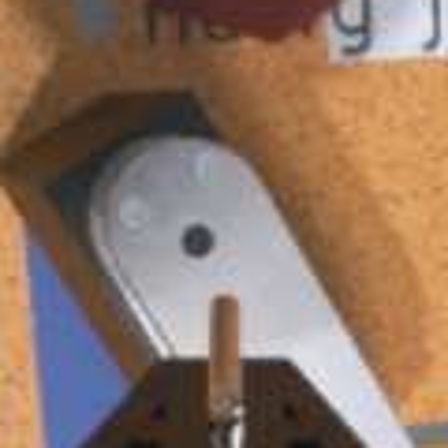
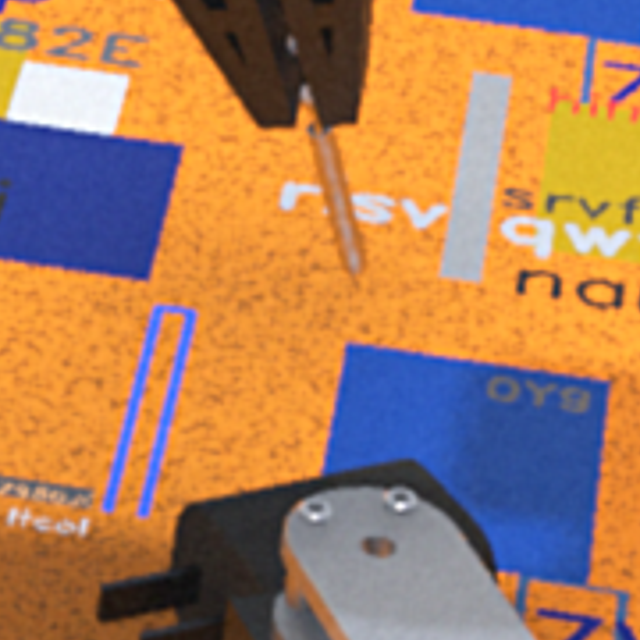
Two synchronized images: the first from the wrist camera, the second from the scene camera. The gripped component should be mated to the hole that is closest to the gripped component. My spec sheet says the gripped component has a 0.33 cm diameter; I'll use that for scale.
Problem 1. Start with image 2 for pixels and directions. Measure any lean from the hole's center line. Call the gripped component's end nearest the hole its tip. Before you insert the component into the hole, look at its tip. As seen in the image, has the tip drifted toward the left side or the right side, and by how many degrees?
The right side, 16 degrees

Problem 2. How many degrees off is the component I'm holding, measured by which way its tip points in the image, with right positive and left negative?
16°

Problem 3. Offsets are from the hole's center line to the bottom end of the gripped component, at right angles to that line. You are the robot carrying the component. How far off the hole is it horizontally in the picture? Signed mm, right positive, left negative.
-7.3 mm

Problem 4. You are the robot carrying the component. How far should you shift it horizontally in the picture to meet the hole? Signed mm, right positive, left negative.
+7.3 mm

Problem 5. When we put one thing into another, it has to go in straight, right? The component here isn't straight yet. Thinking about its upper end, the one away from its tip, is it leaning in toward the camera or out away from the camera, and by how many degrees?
In toward the camera, 14 degrees.

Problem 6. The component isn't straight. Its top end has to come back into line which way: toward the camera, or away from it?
away

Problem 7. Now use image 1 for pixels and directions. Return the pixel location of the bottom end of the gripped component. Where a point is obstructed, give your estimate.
[225, 306]

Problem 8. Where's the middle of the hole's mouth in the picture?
[197, 241]

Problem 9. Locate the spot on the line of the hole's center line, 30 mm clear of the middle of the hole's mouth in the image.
[258, 263]

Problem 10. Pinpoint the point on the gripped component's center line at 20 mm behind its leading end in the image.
[224, 385]

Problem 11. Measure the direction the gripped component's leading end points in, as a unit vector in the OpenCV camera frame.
[-0.04, -0.44, 0.90]

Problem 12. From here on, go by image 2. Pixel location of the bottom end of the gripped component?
[355, 267]

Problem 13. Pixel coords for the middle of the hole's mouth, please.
[378, 546]

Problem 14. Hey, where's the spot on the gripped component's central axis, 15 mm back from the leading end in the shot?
[332, 177]

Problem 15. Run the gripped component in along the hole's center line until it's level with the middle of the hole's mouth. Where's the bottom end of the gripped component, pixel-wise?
[318, 551]

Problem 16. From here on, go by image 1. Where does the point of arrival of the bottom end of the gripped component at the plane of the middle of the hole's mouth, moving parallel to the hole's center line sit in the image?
[146, 267]

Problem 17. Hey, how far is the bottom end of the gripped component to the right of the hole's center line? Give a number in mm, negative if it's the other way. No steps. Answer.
-7.0

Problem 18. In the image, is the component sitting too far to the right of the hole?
No
